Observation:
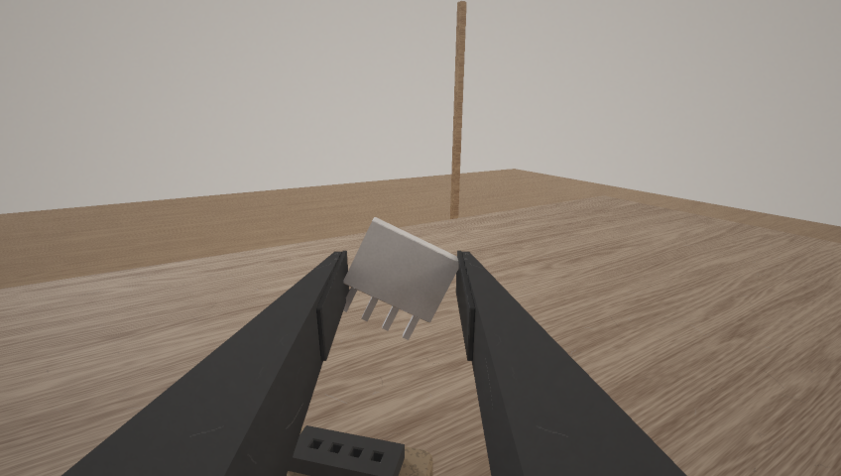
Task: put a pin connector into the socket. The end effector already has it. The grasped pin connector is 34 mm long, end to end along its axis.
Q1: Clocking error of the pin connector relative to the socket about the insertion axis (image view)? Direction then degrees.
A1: CCW 14 deg
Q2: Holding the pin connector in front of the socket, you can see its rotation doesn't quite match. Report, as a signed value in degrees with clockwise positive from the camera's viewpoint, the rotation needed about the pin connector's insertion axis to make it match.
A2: +14 degrees
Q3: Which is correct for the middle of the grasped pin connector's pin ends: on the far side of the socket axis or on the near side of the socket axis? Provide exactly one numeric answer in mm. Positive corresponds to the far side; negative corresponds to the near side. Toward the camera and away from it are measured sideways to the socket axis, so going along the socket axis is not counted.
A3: 7.6
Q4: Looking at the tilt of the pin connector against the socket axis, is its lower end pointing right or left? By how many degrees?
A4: Left, 26 degrees
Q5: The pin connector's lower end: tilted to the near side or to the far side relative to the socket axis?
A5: Near side
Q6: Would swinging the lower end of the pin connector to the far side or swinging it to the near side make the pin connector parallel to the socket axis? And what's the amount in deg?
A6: Far side, 3 degrees
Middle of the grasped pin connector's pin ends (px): [374, 323]
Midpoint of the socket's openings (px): [345, 449]
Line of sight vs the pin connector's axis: 69 degrees
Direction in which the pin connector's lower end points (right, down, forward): [-0.44, 0.88, 0.15]
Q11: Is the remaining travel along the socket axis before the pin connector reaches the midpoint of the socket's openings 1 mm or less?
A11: No
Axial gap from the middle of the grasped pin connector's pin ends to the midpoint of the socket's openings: 46.4 mm
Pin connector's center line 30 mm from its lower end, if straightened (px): [373, 243]
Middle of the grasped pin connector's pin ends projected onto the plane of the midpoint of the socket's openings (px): [377, 431]
